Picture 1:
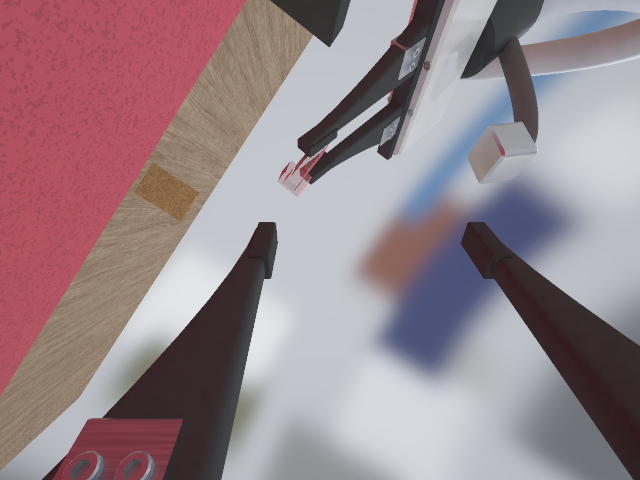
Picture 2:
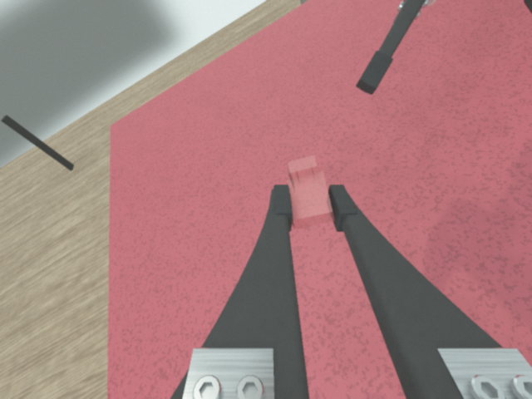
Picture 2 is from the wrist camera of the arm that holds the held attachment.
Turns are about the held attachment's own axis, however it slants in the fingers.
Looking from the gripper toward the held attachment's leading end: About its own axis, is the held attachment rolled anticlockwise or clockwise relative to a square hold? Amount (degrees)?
Anticlockwise, 20°
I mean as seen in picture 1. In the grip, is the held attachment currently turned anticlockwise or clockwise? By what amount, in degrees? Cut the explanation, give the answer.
Clockwise, 20°
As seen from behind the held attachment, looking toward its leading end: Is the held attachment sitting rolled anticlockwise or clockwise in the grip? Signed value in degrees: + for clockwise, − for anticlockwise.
-20
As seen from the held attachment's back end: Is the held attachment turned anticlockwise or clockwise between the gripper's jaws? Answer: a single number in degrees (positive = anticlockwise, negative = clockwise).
20
